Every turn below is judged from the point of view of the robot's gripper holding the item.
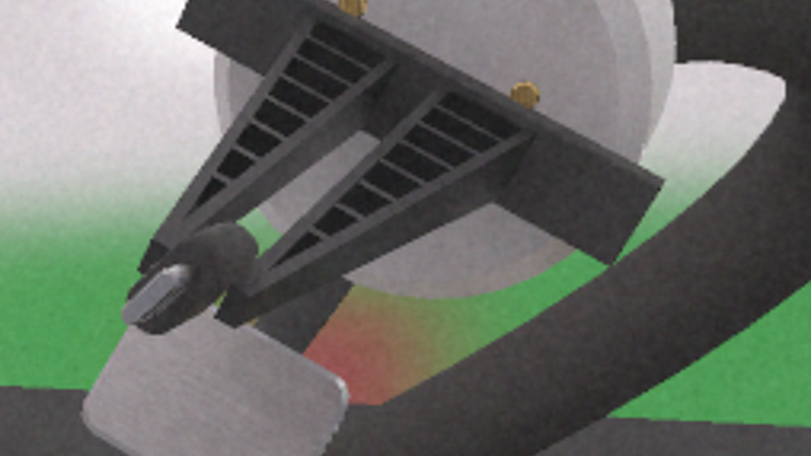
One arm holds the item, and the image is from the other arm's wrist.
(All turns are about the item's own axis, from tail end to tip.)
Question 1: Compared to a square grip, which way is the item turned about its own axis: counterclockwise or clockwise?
Counterclockwise
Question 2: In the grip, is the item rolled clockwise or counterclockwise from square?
Counterclockwise
